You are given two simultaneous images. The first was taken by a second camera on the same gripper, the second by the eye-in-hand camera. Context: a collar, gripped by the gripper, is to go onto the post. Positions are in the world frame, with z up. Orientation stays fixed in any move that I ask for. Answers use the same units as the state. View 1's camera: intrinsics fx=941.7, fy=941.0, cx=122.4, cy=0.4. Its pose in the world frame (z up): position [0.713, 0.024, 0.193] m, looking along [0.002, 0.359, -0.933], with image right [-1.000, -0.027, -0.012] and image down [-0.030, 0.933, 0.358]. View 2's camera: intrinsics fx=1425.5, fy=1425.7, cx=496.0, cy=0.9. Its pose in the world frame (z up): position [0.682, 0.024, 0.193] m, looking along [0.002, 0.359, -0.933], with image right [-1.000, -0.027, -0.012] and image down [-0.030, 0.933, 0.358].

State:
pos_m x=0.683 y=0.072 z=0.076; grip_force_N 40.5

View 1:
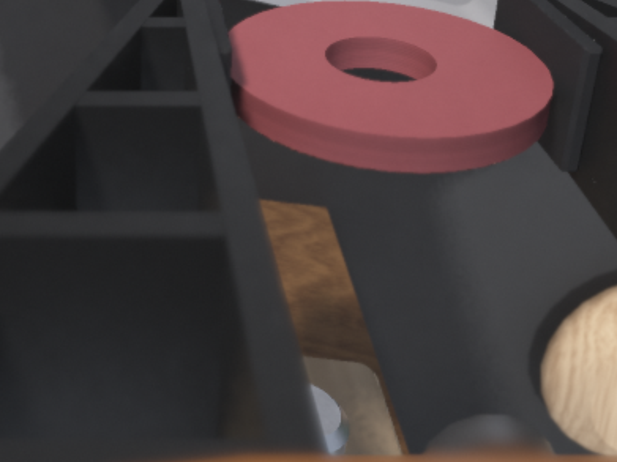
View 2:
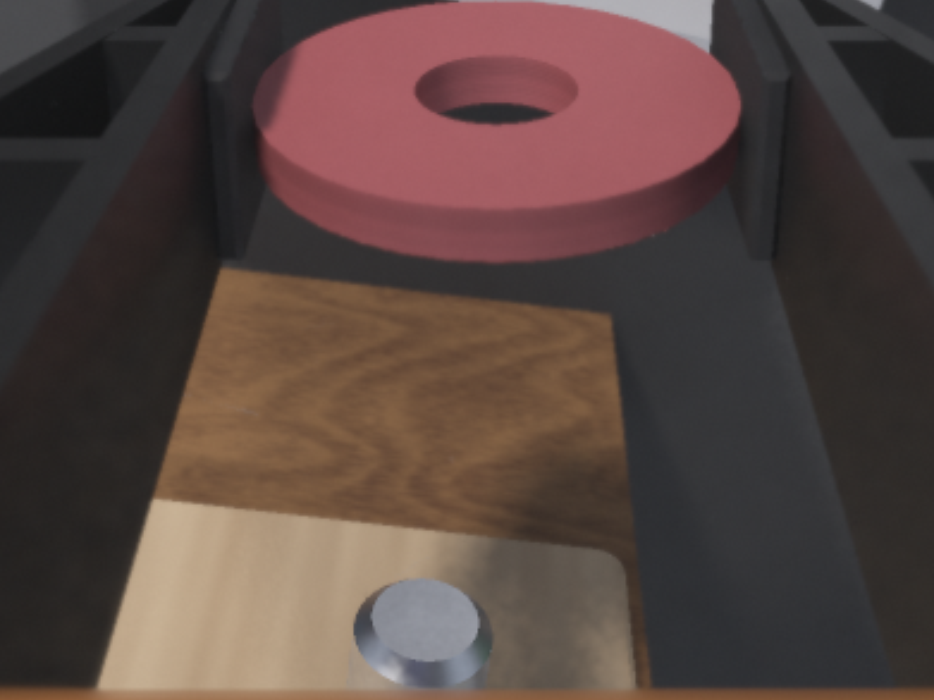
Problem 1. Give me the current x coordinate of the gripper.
0.683
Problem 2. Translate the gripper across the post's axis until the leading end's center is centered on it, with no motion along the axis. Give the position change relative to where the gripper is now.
x=0.000 y=0.000 z=0.004
